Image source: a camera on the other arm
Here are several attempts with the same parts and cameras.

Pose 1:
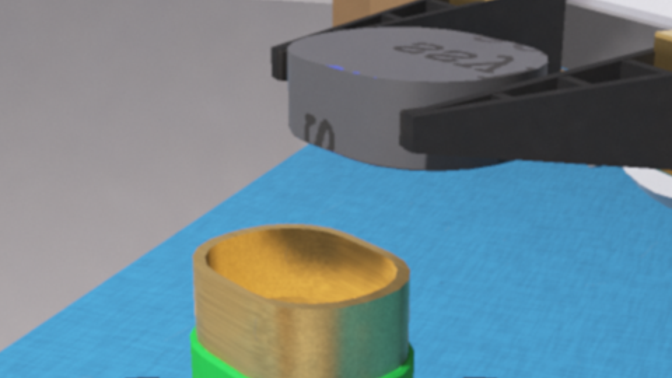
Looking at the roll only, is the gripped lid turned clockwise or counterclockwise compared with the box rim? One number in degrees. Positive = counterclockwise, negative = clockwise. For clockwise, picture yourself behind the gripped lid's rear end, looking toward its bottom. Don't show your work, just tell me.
-1
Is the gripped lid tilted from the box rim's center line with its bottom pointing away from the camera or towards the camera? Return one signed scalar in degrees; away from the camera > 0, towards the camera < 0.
0
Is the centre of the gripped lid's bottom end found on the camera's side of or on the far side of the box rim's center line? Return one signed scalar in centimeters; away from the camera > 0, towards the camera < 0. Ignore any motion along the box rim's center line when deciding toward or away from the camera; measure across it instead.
+0.52
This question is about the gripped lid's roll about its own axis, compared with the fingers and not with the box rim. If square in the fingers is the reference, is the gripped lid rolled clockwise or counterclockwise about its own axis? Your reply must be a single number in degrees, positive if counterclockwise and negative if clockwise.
+12
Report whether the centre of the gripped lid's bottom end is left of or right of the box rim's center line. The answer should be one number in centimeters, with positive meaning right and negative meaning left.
+1.75
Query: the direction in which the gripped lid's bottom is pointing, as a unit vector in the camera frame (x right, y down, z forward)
[0.01, 0.93, 0.37]

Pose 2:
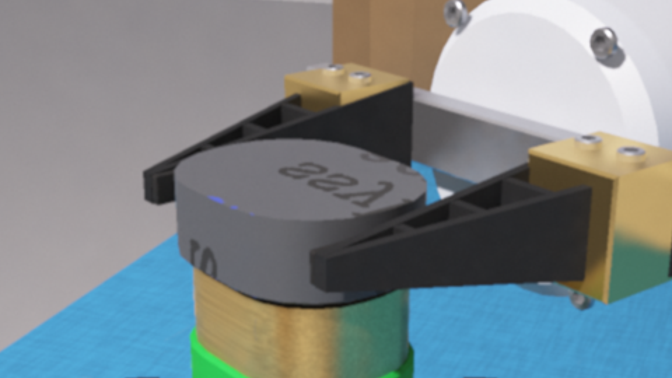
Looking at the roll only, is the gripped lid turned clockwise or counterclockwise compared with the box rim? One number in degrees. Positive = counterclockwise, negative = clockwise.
0
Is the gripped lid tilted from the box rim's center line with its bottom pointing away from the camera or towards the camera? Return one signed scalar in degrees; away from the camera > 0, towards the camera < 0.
0
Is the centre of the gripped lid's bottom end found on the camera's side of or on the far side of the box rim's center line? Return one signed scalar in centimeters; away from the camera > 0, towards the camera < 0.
0.00
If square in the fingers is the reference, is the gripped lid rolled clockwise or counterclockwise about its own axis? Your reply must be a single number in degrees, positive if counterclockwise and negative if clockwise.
0
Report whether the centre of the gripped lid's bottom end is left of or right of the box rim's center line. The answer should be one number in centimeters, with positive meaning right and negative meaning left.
0.00
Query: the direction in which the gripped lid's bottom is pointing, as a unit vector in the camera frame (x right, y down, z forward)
[0.01, 0.93, 0.37]

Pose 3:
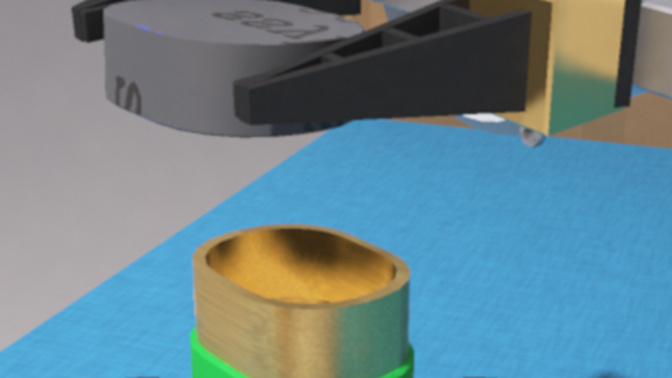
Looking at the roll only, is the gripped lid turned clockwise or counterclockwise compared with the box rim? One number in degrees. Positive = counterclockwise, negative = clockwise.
0
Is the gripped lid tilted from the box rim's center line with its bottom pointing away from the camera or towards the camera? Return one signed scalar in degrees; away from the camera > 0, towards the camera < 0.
-1
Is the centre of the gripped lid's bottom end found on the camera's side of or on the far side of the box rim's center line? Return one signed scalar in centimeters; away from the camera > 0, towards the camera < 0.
+0.27
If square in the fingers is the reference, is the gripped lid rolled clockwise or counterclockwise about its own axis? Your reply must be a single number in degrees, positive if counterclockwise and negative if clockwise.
0
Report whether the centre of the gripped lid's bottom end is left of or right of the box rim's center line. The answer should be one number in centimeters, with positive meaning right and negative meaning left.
-1.01
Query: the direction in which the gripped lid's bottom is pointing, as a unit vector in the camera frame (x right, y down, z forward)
[-0.04, 0.93, 0.36]

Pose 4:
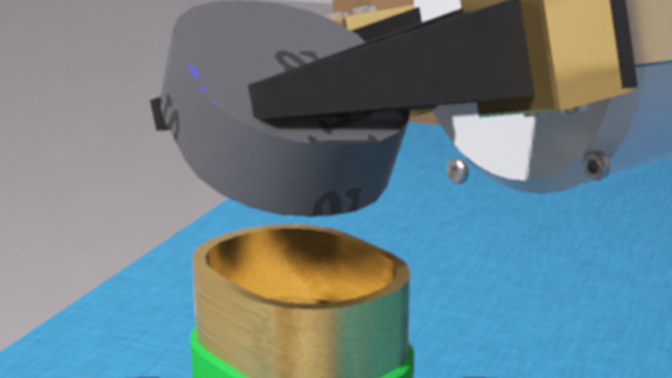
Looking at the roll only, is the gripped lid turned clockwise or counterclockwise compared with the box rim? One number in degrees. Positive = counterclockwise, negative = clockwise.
-14
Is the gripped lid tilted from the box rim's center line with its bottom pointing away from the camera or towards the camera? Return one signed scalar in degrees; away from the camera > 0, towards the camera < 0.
+16
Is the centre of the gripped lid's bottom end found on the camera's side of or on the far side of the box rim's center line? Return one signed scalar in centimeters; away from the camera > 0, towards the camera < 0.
+0.56
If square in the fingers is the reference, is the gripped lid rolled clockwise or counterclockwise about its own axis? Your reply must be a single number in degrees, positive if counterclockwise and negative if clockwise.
-13
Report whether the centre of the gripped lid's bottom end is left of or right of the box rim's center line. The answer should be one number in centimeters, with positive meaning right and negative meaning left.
-0.38
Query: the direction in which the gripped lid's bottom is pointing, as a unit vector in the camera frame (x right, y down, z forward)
[-0.23, 0.77, 0.59]

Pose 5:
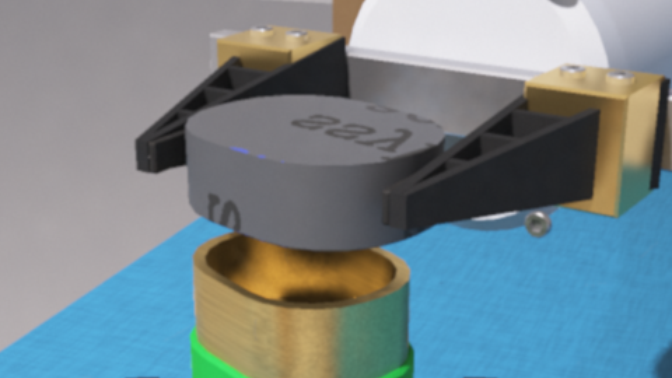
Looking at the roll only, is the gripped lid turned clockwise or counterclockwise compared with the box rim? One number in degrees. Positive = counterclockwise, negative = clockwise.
+7
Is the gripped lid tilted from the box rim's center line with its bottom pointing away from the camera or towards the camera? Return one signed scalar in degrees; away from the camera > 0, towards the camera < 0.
0
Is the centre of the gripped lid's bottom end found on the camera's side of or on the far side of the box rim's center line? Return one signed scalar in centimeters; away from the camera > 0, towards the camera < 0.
+0.22
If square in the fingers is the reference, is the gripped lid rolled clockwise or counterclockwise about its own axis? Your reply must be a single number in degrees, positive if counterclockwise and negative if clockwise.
-12
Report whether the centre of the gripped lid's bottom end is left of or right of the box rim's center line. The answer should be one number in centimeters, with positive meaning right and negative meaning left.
+0.23
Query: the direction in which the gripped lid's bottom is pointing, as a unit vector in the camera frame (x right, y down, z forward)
[0.01, 0.93, 0.37]

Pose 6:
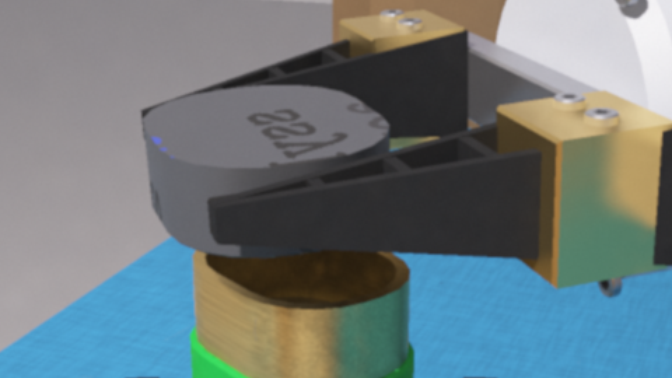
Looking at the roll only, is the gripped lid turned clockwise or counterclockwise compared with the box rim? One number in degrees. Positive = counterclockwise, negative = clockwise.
-19
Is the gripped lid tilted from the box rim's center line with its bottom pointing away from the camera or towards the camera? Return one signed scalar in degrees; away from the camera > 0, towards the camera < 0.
+1
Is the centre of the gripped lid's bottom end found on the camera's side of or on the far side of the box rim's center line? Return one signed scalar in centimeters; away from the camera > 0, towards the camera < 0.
-0.62
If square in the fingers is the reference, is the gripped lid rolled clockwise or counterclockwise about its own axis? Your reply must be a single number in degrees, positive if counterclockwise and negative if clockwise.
0
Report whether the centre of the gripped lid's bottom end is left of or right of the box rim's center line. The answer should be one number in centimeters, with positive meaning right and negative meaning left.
-0.46
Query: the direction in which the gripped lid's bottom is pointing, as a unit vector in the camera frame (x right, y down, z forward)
[0.05, 0.92, 0.39]
